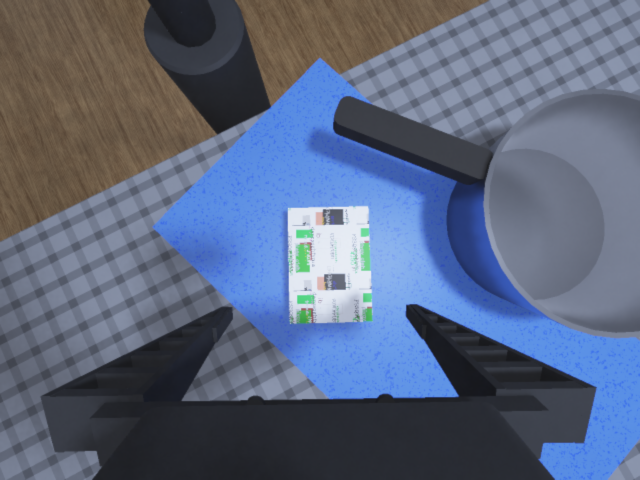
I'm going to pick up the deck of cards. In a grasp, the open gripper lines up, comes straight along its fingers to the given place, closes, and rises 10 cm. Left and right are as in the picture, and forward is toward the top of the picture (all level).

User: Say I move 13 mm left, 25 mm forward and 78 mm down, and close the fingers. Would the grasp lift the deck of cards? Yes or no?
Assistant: No

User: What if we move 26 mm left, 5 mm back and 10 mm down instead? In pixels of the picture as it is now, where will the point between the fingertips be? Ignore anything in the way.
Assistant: (276, 316)

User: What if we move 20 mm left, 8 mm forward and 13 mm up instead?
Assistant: (280, 301)
